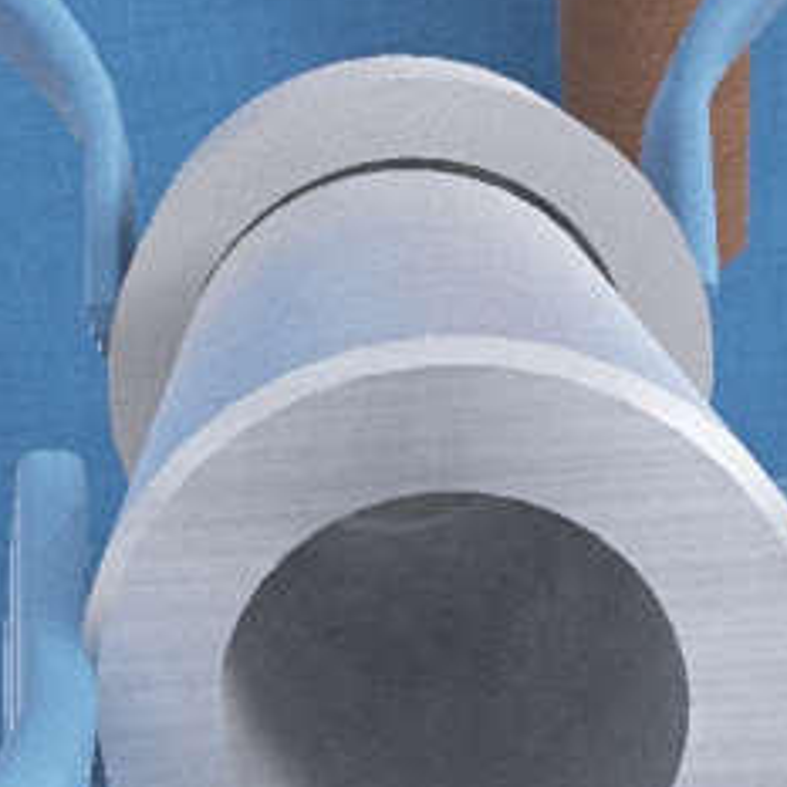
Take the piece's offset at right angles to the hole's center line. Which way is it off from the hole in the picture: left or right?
Left
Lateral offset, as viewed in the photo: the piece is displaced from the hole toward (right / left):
Left
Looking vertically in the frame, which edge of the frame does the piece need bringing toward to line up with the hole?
The bottom edge
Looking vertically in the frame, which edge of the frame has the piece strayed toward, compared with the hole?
The top edge
